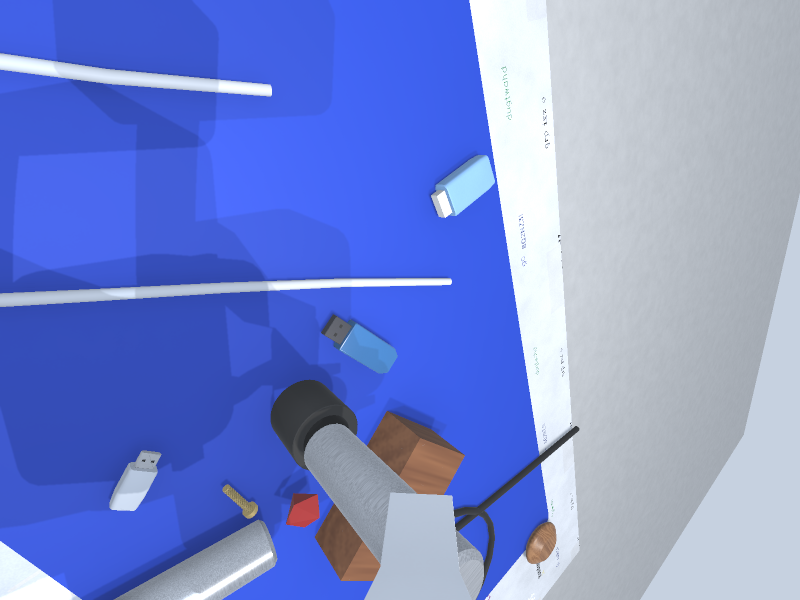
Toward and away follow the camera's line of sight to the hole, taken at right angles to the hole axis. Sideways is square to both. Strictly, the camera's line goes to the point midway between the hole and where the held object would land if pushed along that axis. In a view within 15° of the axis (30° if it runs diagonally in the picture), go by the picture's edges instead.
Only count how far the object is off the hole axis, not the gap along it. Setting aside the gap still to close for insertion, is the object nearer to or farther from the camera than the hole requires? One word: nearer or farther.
nearer
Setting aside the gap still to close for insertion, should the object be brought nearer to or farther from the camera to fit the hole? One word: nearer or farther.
farther
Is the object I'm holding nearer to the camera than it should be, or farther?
It's nearer than it should be.
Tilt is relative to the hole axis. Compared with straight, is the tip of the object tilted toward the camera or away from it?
The tip is tilted 3° away from the camera.
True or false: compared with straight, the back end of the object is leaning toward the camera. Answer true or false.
true
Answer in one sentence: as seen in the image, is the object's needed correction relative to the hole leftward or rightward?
Its needed correction is rightward.
